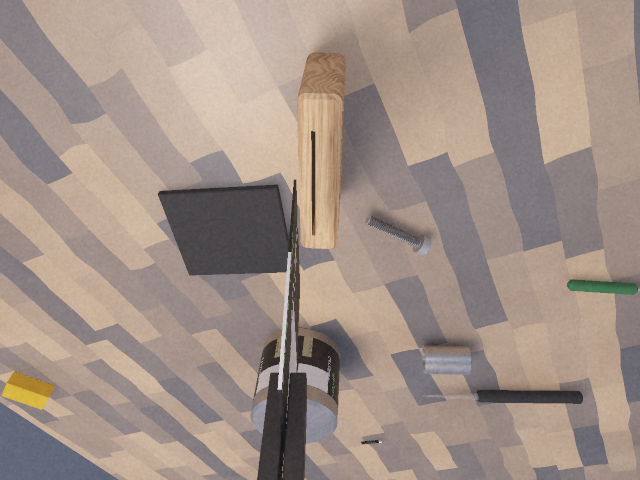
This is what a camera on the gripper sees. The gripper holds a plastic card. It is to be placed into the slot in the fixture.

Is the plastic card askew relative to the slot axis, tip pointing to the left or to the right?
Left
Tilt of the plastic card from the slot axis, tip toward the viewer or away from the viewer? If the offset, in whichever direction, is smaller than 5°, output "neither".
neither
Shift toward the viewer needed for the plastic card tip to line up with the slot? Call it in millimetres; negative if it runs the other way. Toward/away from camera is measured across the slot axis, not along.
2
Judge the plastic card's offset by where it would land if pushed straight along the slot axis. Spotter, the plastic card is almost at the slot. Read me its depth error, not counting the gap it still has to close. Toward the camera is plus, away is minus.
-2 mm
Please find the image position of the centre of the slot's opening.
(313, 187)
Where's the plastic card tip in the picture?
(297, 237)
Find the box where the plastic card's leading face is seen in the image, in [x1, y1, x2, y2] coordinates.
[293, 182, 300, 284]
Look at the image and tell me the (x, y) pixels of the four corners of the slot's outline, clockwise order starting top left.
(311, 132), (315, 132), (315, 234), (312, 234)
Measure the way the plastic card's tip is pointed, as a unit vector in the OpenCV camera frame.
[0.00, -0.63, 0.77]
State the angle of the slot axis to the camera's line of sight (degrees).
35°
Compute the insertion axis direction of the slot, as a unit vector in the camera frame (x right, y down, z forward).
[0.07, -0.65, 0.76]
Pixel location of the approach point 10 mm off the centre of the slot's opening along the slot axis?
(311, 201)
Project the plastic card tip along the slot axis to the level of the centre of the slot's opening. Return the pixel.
(304, 190)
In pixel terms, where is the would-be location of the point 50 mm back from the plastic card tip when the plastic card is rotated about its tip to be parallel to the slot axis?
(280, 340)
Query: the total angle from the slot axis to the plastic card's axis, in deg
4°
